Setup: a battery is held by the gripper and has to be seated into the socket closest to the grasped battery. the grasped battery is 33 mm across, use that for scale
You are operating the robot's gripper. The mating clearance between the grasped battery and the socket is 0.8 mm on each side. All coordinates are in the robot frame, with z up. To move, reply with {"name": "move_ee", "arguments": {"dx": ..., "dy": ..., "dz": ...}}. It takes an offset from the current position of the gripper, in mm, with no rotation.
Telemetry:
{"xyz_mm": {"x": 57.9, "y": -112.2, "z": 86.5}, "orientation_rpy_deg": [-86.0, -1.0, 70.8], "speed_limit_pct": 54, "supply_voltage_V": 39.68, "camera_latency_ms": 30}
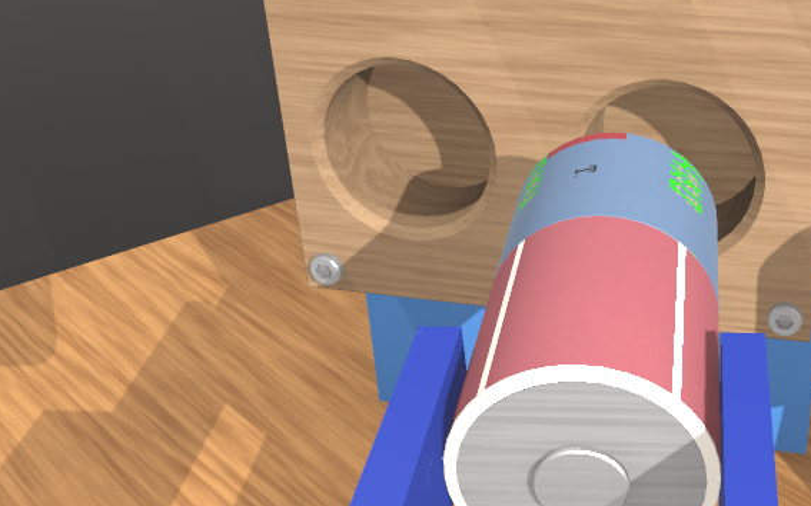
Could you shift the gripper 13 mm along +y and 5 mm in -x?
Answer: {"name": "move_ee", "arguments": {"dx": -5.0, "dy": 13.0, "dz": 0.0}}
